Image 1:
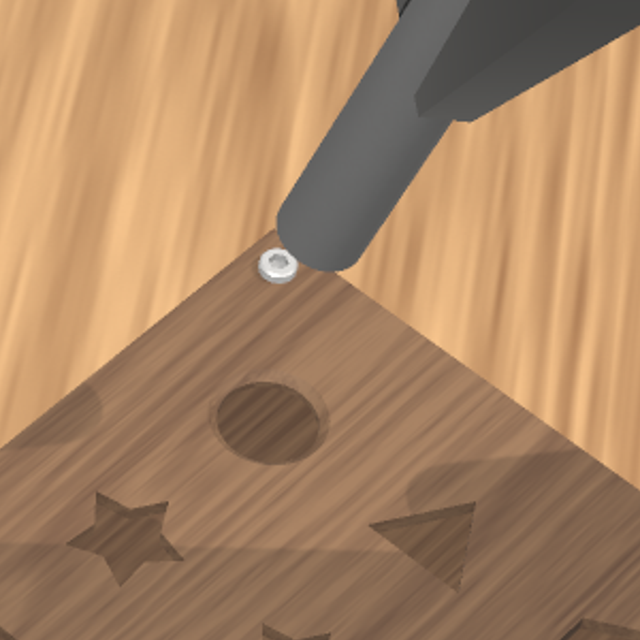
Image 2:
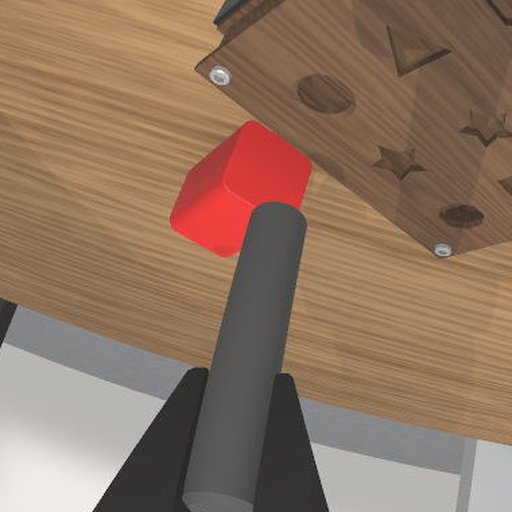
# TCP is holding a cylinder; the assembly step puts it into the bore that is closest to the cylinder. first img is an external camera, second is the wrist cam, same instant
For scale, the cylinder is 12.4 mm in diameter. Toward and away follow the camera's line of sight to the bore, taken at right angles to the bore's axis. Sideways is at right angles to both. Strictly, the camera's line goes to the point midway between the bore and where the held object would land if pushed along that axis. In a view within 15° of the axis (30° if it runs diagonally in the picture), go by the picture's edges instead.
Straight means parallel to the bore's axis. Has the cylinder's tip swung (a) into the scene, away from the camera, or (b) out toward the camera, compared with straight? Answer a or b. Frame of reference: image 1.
a
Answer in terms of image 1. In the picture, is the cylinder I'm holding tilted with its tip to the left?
Yes
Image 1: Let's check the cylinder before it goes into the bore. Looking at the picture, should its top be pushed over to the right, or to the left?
Left
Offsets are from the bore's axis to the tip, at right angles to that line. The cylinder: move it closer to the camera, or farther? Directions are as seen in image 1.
Closer
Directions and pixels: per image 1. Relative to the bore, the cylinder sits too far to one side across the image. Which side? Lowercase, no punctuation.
right
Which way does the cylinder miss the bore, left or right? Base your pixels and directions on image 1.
right
